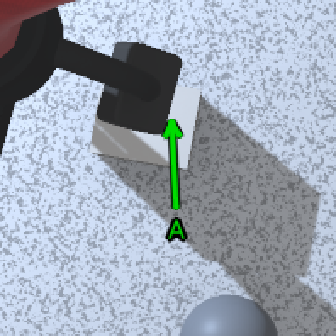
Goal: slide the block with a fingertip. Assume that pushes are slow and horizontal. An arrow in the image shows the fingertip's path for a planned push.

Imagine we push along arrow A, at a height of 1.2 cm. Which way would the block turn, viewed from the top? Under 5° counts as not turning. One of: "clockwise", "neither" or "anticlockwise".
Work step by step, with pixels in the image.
The push goes from (176, 207) to (171, 122).
In the image, it goes mostly up.
The center of mass is at (147, 123).
The push's line passes right of the center of mass.
Pushing up, right of the center of mass, turns it counterclockwise.
Answer: anticlockwise
